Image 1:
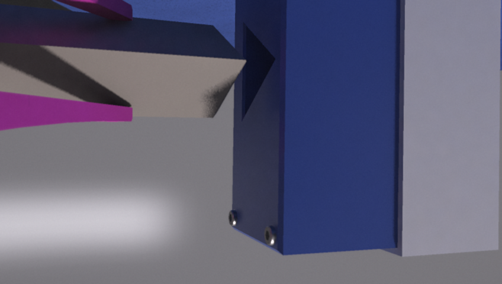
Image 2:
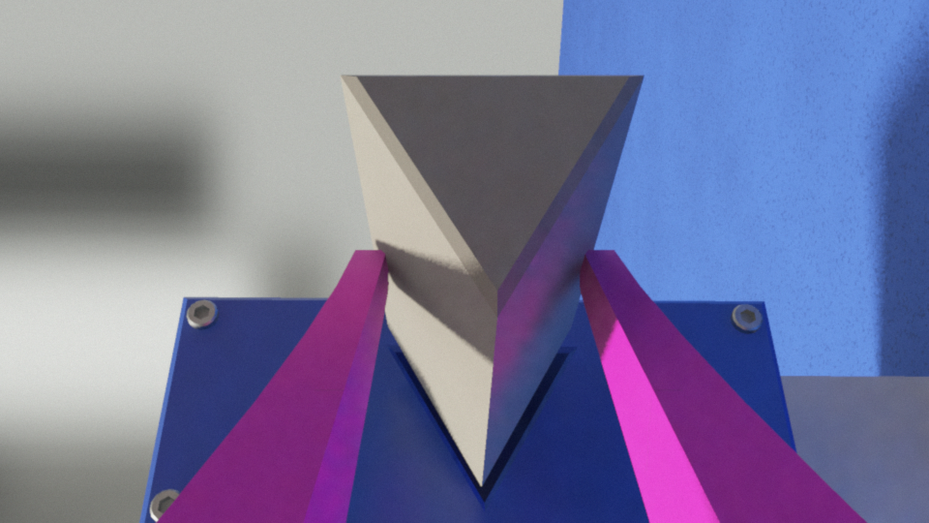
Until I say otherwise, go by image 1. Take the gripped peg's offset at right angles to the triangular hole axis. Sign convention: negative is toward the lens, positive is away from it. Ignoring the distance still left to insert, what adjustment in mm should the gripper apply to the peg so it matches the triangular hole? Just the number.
1

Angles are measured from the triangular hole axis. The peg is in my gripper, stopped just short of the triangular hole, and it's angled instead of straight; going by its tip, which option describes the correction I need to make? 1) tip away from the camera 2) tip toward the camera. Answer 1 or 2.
2

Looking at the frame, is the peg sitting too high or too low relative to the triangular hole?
Too low

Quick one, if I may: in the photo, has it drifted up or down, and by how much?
Down, 1 mm

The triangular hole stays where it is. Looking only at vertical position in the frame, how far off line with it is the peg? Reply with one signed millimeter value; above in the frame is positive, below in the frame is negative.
-1 mm
